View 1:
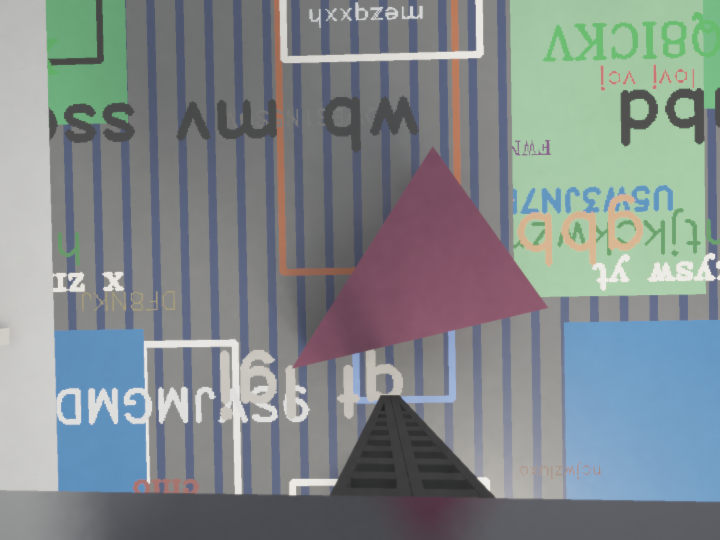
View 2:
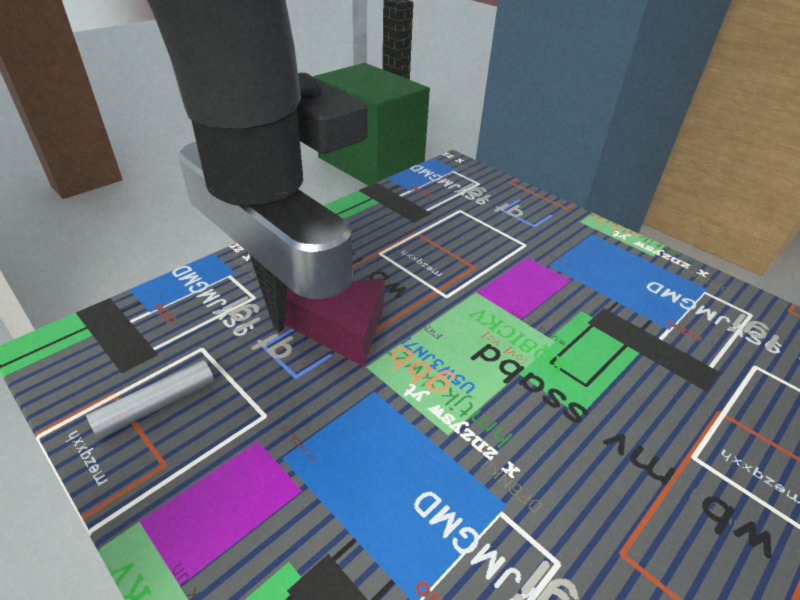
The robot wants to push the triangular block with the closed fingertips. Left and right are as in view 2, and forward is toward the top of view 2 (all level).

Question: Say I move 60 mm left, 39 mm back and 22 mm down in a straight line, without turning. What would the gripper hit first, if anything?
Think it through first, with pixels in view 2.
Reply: Path of the gripper's tip: (278, 328) to (191, 385)
Height above the table: 24 mm to 2 mm
After 58 mm, a finger hits the solid steel rod at (203, 360).
Answer: The solid steel rod
